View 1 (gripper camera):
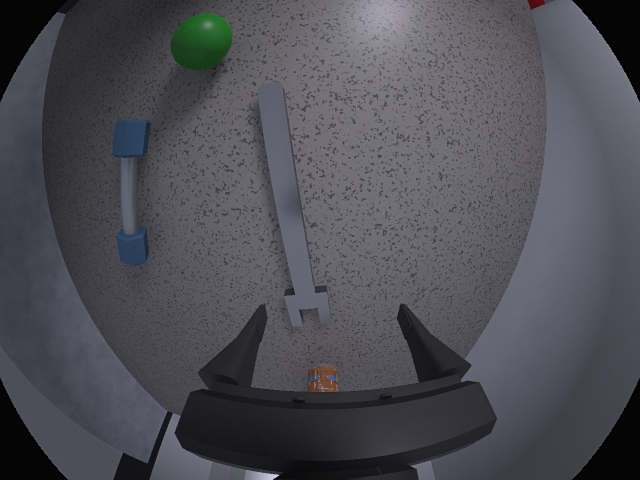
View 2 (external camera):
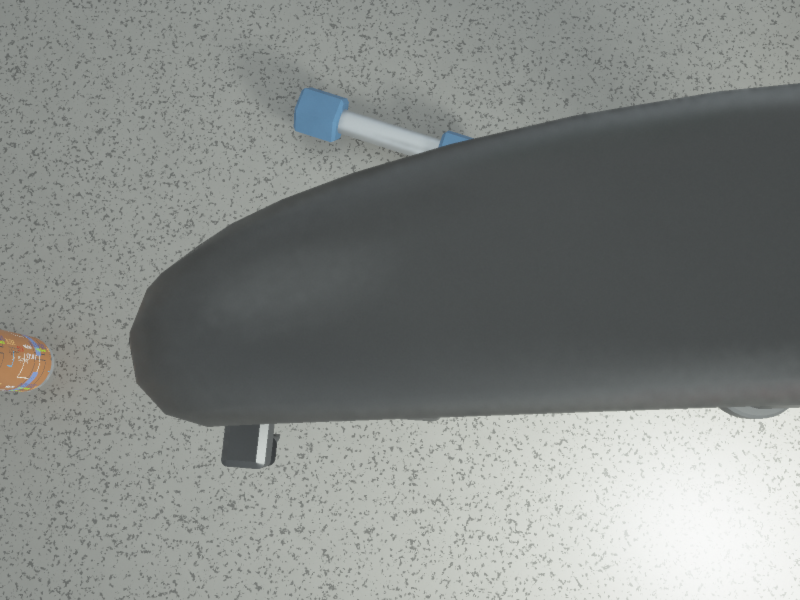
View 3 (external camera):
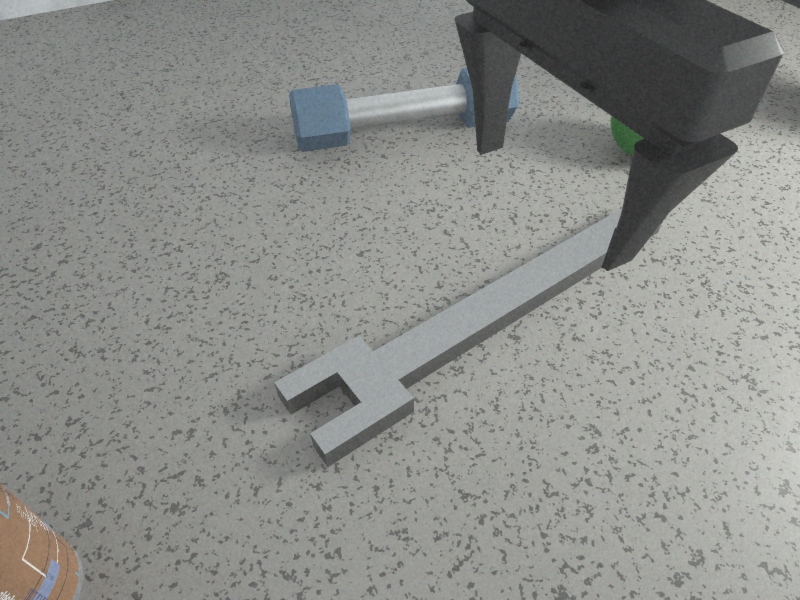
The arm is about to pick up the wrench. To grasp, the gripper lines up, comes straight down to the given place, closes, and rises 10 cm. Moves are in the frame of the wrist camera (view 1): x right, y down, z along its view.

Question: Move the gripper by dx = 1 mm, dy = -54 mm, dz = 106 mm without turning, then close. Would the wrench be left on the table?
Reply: Yes
